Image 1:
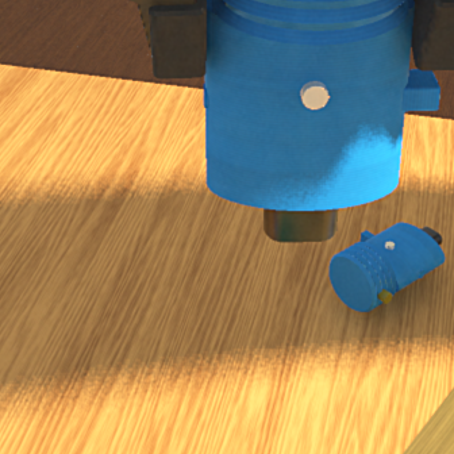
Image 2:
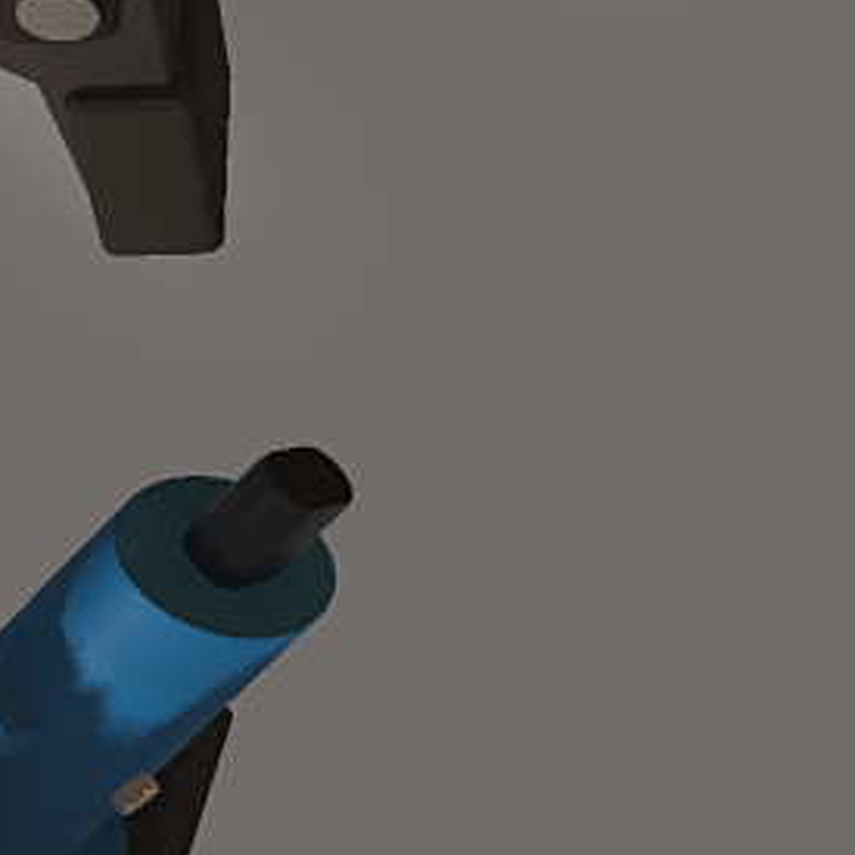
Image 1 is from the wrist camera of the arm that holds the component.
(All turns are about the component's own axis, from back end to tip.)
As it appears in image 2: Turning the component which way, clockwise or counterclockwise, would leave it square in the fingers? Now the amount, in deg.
0°
